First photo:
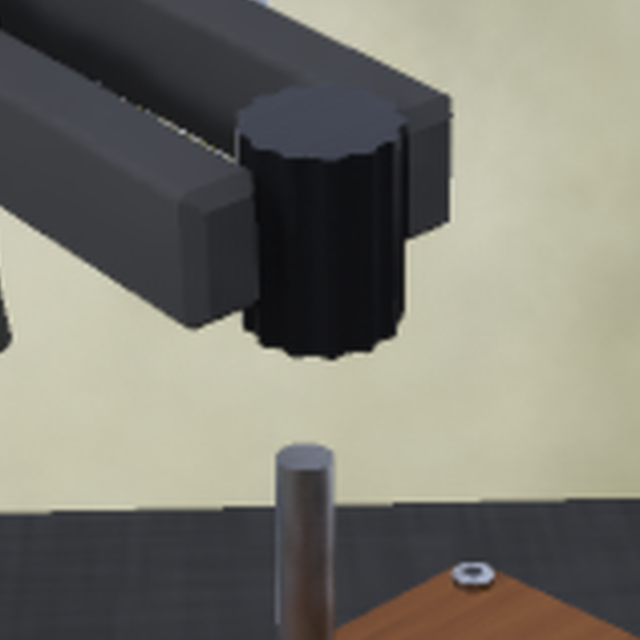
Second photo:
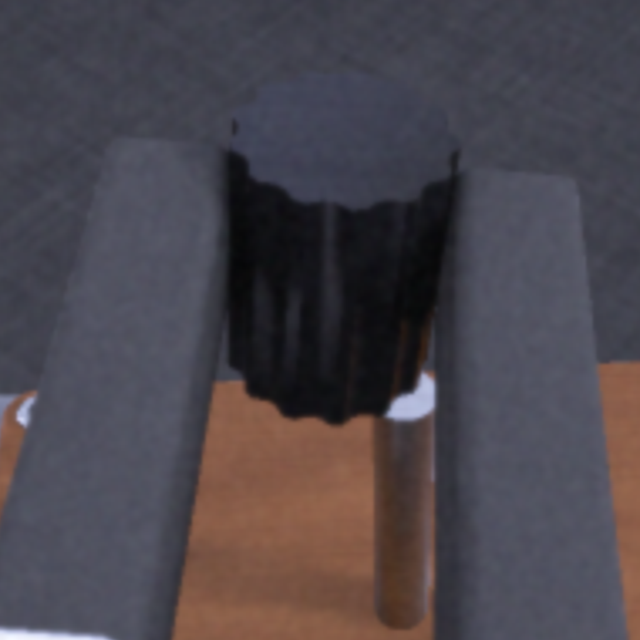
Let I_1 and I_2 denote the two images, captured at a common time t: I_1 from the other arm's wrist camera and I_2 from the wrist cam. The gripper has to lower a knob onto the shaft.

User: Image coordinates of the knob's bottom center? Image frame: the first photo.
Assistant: [322, 317]
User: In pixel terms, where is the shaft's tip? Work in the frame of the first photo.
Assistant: [305, 456]
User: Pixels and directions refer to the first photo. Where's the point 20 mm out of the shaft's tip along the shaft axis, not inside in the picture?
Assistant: [305, 284]
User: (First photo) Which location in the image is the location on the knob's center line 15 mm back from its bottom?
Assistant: [321, 192]
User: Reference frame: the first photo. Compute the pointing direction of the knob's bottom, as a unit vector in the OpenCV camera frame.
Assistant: [0.00, 0.81, 0.59]
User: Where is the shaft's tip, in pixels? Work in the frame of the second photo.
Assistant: [405, 393]
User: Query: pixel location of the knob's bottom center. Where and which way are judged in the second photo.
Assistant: [327, 350]
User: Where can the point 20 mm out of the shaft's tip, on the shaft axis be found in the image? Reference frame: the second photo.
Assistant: [407, 248]
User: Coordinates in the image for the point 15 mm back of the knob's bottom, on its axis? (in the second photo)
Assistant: [338, 218]
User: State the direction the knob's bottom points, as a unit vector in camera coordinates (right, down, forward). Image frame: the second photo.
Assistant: [-0.08, 0.70, 0.71]
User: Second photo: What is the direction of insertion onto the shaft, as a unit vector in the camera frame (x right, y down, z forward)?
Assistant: [0.01, 0.64, 0.77]
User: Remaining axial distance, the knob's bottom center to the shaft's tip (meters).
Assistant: 0.0125 m
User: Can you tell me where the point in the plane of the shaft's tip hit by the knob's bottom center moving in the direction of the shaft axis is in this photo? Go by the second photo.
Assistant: [331, 436]
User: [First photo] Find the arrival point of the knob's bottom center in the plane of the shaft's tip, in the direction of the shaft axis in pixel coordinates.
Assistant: [322, 421]
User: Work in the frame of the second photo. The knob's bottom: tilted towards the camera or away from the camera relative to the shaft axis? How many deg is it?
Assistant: 4° towards
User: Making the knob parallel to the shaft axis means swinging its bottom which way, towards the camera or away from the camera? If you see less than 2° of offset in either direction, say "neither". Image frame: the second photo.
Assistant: away
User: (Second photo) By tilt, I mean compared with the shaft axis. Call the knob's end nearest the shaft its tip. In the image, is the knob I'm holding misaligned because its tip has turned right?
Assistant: No
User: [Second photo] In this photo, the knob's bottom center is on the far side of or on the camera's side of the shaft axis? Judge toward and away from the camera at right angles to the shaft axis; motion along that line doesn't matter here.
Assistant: camera's side
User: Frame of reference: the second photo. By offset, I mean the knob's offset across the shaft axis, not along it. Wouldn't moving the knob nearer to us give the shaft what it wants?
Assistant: No
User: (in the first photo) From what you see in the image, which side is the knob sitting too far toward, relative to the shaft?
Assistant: The right
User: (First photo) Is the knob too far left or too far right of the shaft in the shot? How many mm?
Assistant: Right, 1.8 mm
